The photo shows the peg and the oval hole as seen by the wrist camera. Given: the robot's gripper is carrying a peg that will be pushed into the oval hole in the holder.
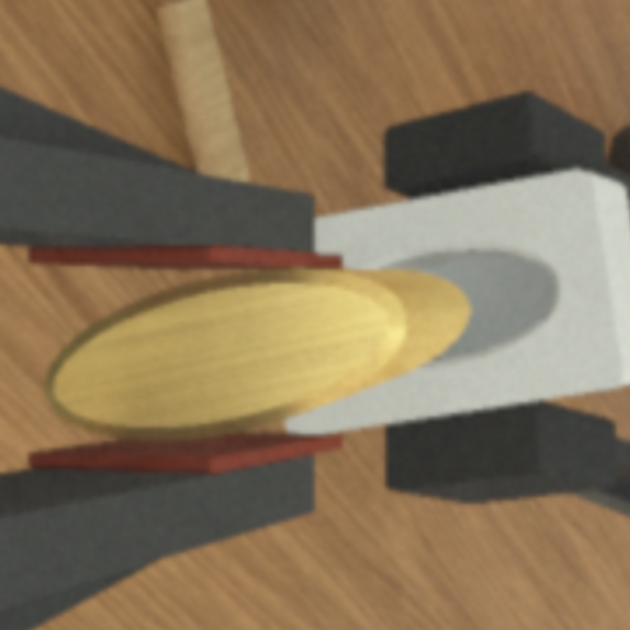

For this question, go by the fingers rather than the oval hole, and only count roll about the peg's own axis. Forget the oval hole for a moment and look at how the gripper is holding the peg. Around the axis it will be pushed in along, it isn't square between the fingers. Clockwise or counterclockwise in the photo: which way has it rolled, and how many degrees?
counterclockwise, 12.3 degrees
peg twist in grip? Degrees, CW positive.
-12.3°
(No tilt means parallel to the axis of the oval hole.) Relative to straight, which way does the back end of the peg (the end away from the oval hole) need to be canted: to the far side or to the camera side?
Far side
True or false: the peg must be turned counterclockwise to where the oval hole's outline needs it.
False
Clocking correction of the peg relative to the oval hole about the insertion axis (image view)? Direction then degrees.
CW 2.9 deg
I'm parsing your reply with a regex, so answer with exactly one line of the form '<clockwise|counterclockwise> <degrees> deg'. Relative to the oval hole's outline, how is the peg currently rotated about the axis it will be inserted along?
counterclockwise 2.9 deg
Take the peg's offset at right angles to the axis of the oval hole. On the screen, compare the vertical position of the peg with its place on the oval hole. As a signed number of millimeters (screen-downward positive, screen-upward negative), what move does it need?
-2 mm
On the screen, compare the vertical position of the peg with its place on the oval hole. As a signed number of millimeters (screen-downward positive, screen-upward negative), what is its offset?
+2 mm
